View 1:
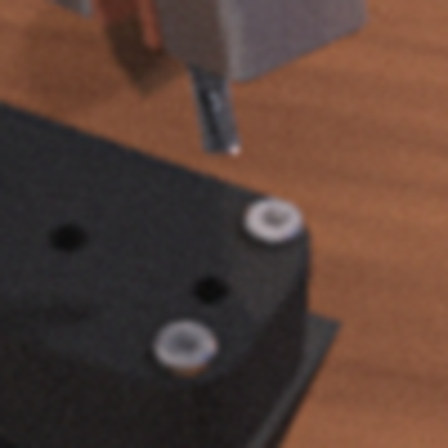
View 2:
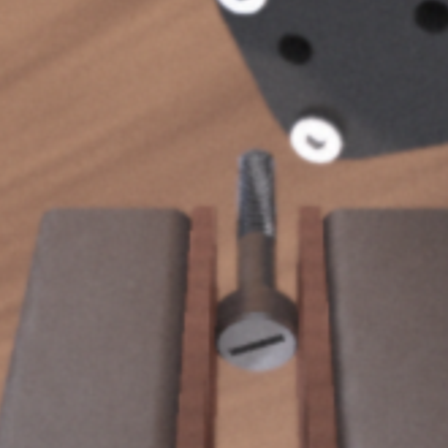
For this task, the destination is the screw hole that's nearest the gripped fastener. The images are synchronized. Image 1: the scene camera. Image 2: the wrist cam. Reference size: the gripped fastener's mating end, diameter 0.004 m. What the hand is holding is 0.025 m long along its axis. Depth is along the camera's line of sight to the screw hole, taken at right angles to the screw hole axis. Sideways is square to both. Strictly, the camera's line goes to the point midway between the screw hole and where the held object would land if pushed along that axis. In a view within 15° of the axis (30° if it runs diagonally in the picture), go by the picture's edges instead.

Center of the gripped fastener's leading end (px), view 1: x=221, y=147
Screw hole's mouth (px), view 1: x=210, y=290
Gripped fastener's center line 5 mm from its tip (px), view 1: x=213, y=105
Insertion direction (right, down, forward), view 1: [-0.12, 0.76, 0.64]
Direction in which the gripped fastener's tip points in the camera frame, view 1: [0.11, 0.89, 0.45]
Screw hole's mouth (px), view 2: x=295, y=49
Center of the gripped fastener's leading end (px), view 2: x=256, y=161
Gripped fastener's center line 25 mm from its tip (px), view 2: x=256, y=342
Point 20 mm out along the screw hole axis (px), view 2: x=239, y=152
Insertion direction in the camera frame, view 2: [0.32, -0.60, 0.74]
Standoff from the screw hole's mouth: 19 mm
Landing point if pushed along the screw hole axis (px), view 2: x=307, y=65
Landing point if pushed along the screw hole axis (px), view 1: x=215, y=274

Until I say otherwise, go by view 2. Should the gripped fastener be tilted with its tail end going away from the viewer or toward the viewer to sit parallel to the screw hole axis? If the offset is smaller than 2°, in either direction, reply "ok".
Away

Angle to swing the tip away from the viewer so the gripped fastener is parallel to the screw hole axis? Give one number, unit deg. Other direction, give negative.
-7

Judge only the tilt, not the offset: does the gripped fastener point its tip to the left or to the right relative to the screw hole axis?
Left

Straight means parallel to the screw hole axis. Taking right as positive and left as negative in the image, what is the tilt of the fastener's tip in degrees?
-17°

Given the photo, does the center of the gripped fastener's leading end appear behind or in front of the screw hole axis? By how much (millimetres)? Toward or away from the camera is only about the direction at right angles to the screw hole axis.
Behind, 1 mm

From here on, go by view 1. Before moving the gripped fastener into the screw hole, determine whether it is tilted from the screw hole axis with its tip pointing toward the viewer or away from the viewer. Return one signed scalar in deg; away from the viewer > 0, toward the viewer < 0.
-14

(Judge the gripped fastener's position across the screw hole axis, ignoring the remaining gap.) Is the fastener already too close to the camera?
No

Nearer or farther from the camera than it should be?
farther
